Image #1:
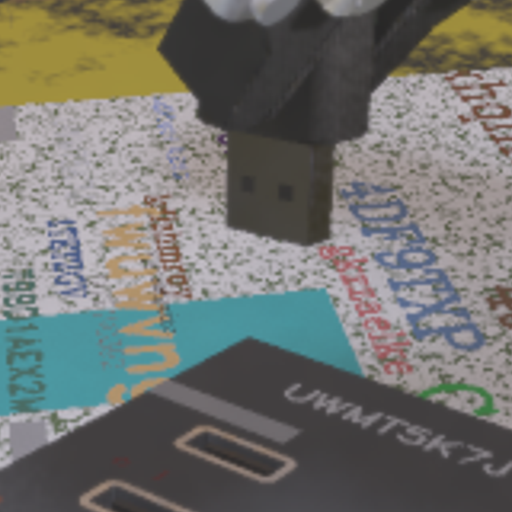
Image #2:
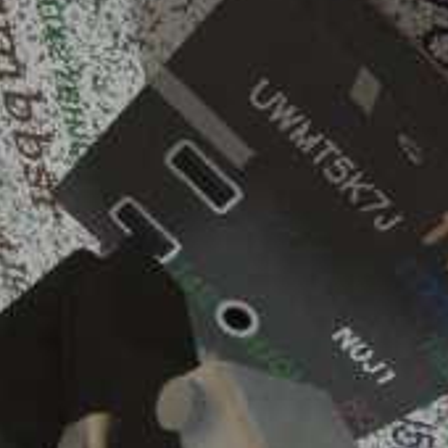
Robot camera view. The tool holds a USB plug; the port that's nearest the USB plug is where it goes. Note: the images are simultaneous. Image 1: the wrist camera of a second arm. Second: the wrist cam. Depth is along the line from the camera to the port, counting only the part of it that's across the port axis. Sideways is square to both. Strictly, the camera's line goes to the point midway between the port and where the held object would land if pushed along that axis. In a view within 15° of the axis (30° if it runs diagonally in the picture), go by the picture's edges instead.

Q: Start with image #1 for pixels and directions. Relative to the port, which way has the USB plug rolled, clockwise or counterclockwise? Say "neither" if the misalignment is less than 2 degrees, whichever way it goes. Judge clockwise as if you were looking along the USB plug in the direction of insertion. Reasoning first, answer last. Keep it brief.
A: Across its leading end, its midline runs from [235, 224] to [320, 244]
Matched to the port, that would run from [233, 225] to [322, 243]
So it's rolled about 5° clockwise
So: Clockwise
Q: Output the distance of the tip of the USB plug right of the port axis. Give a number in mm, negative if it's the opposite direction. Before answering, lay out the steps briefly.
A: Leading end at [277, 234], port at [235, 453]
Gap along the axis ≈ 28.4 mm
Pushed straight in, it lands at [255, 453]
Its miss has a component of 19.8 px right
Scale that way ≈ 8.22 px/mm
Offset = 19.8 / 8.22 = 2.4 mm
So: 2.4
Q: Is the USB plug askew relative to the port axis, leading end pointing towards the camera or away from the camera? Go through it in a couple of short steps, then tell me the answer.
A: Leading end at [277, 234]
10 mm back along its center line: [280, 147]
If it were straight, that would be at [285, 149]
The difference has a component of 2.0 px away from the camera
At about 2.58 px/mm, that's 2.0 / 2.58 = 0.8 mm
Its rear end leans asin(0.8 / 10) = 5° that way, so its leading end points towards the camera
So: Towards
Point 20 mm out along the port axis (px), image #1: [249, 302]
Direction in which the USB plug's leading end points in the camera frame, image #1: [-0.03, 0.94, 0.34]
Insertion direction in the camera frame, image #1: [-0.09, 0.90, 0.42]
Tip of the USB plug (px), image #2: [151, 269]
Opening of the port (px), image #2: [203, 177]
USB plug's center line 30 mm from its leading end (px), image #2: [36, 388]
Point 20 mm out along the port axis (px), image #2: [158, 237]
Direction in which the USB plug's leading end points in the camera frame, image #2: [0.51, -0.36, 0.78]
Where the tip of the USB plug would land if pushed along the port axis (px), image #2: [216, 177]
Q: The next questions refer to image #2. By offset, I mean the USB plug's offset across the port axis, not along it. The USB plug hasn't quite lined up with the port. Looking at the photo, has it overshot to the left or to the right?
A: It has overshot to the right.
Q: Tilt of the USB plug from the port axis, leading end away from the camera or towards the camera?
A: Away
